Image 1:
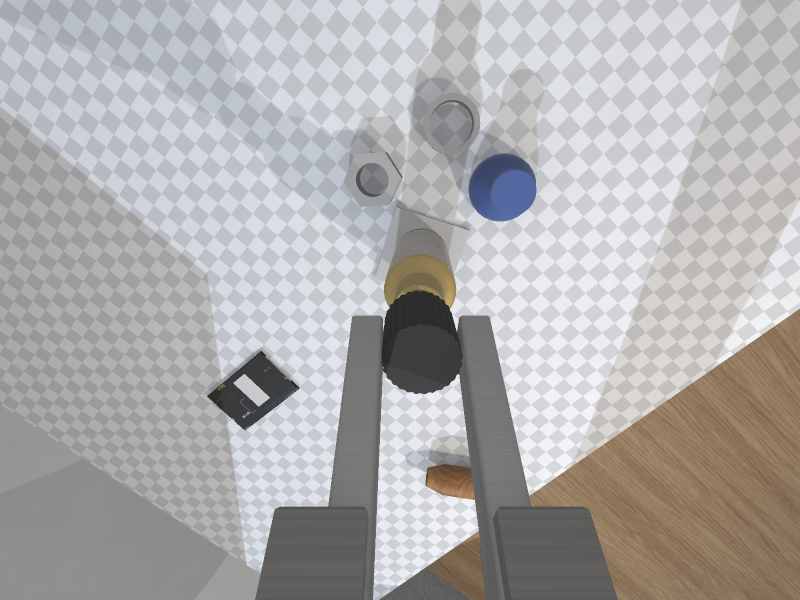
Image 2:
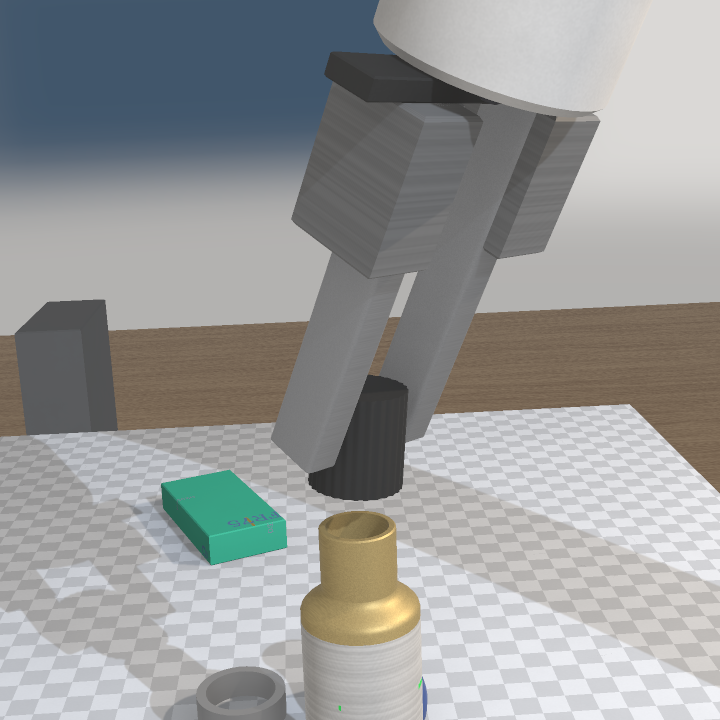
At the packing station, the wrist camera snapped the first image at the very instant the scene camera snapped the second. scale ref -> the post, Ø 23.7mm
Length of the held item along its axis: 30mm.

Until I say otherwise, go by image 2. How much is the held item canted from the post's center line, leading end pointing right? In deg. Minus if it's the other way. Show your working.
Leading end at [355, 482]
20 mm back along its center line: [358, 419]
If it were straight, that would be at [353, 419]
The difference has a component of 5.4 px right
At about 3.39 px/mm, that's 5.4 / 3.39 = 1.6 mm
Its rear end leans asin(1.6 / 20) = 5° that way, so its leading end points left
Final answer: -5
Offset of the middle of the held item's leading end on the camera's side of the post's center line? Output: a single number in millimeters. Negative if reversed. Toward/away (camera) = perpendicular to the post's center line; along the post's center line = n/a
-0.1
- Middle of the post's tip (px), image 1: [419, 310]
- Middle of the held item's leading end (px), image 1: [418, 322]
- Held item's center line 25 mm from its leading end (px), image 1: [421, 353]
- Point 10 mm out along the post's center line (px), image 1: [418, 318]
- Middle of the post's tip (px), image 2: [357, 525]
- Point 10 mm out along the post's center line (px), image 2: [355, 494]
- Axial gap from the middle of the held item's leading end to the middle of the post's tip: 13.9 mm
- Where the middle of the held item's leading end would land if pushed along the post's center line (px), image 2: [357, 525]
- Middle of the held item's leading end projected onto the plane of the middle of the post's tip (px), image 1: [419, 309]
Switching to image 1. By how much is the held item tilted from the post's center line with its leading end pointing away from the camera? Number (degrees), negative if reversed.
-3
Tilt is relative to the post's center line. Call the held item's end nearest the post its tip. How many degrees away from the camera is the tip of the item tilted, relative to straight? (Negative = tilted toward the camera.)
-3°
